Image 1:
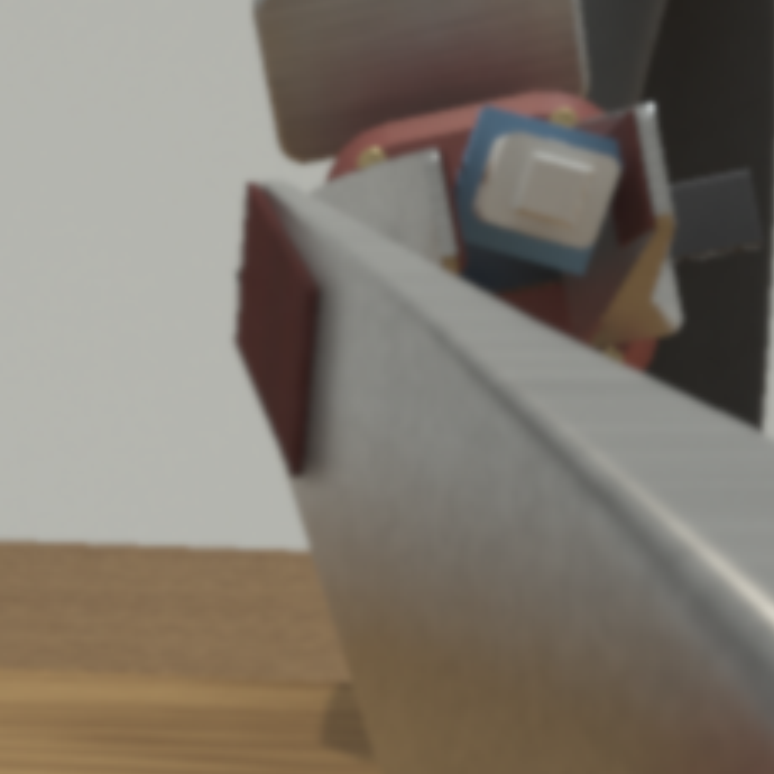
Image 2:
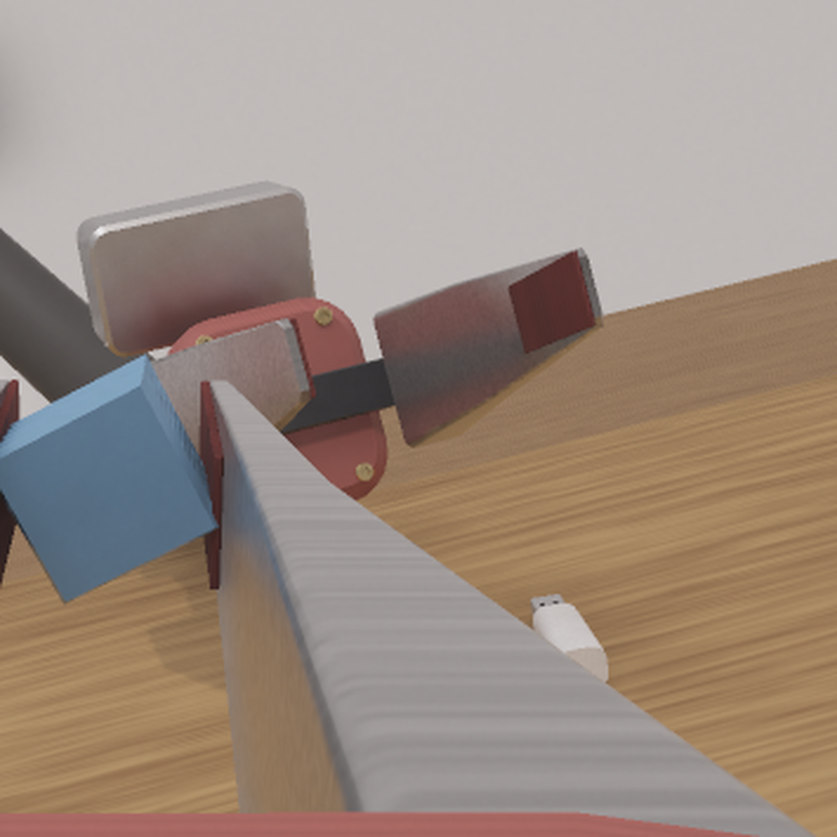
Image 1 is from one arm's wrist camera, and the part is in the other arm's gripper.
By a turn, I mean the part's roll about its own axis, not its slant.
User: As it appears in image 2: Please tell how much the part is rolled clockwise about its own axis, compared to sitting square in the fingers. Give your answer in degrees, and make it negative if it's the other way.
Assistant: -28
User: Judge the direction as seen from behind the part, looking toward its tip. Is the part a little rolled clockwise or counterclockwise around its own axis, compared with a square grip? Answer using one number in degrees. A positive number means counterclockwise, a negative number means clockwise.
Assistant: 28
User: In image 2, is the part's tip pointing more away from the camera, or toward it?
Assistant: away
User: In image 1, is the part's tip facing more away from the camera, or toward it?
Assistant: toward
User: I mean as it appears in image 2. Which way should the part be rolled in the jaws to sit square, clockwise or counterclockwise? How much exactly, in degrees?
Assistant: clockwise, 28°
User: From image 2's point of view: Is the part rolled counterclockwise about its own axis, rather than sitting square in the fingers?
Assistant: yes
